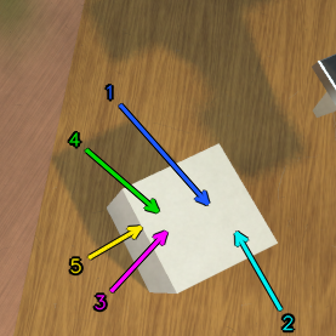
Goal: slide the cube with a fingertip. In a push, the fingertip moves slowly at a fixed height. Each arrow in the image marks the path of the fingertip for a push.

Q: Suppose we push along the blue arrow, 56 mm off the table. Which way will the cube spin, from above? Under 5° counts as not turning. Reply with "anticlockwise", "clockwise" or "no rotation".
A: clockwise
